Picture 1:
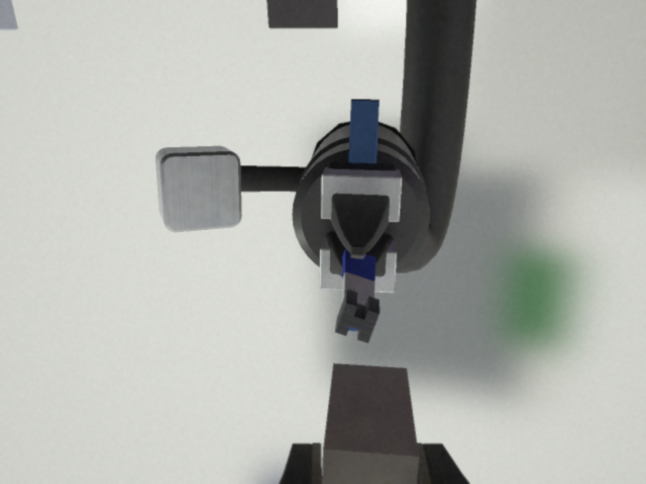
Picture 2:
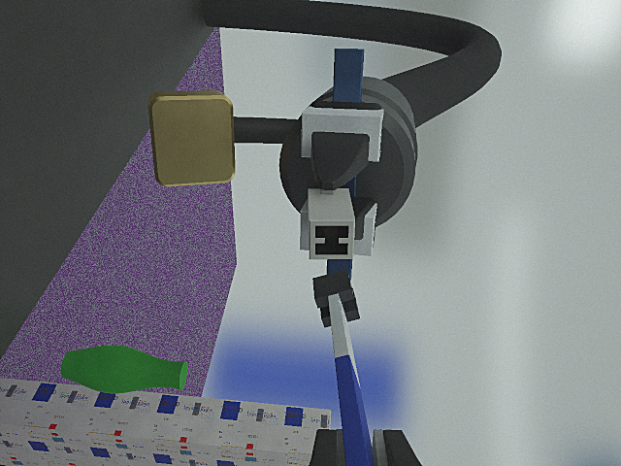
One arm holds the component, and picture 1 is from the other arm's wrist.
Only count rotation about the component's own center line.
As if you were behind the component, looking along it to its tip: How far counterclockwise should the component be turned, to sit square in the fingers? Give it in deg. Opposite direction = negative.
-16

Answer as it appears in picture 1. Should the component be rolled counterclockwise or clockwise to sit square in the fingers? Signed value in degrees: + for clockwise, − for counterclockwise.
-16

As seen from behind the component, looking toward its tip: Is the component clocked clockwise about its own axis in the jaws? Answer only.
no
